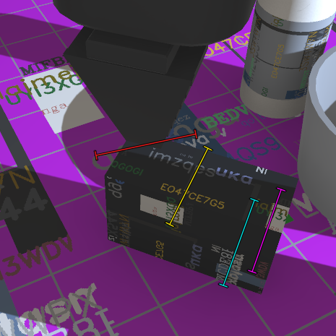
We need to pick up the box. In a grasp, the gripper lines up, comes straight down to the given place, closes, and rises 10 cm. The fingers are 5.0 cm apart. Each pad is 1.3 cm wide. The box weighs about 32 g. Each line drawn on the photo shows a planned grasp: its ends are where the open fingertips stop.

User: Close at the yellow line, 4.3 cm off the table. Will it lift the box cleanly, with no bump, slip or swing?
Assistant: Yes
